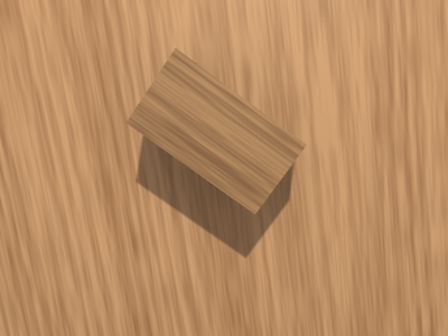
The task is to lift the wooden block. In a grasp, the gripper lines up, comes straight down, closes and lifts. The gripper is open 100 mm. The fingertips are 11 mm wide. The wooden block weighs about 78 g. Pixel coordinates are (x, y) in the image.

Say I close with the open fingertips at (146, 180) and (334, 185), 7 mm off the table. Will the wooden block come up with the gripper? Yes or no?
No
